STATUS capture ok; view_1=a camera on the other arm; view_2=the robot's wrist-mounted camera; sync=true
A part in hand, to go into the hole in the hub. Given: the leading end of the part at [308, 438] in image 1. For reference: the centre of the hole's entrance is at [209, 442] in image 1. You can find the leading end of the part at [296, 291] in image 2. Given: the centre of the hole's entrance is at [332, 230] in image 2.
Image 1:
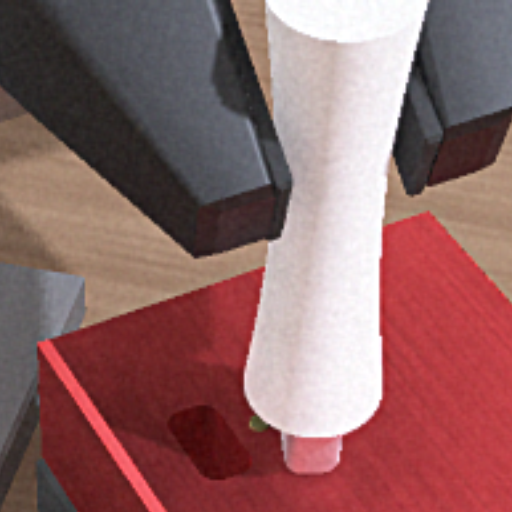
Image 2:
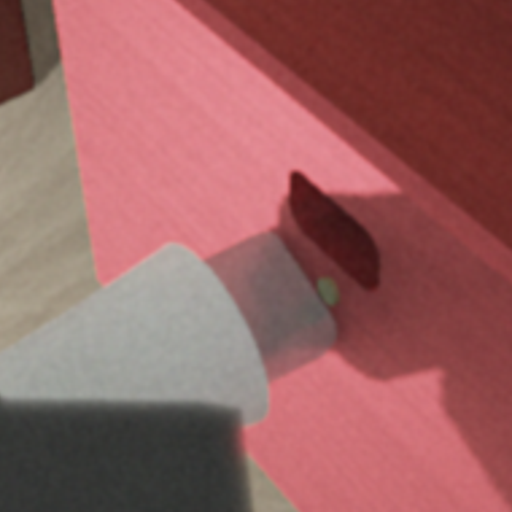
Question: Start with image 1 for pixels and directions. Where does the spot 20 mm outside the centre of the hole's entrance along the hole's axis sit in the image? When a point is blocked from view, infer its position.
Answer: [216, 280]
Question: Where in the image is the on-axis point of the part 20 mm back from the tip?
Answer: [321, 275]
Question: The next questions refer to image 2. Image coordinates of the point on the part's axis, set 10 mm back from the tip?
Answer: [178, 350]
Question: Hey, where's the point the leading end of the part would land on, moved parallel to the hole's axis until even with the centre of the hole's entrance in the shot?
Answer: [298, 290]
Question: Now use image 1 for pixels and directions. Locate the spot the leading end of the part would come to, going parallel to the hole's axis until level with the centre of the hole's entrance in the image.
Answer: [307, 439]
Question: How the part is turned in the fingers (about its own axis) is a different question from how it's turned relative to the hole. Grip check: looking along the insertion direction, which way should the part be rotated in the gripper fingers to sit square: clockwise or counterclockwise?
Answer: Counterclockwise
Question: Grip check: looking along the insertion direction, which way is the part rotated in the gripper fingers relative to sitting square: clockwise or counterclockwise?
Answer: Clockwise
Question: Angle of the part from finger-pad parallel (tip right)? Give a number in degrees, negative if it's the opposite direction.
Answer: -7
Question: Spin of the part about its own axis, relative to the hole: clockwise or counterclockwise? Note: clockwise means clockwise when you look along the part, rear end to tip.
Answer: clockwise
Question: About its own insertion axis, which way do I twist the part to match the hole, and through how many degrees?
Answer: Counterclockwise, through 23 degrees.
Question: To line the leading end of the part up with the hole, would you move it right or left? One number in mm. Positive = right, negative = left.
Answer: -9.4
